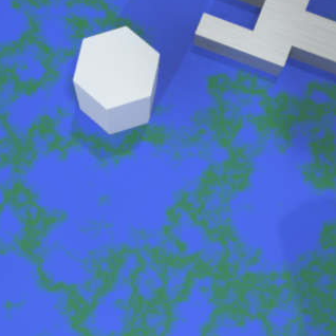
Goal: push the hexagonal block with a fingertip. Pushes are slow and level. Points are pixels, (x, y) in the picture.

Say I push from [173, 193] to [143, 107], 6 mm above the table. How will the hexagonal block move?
It slides, and turns counterclockwise by about 35° (seen from above).
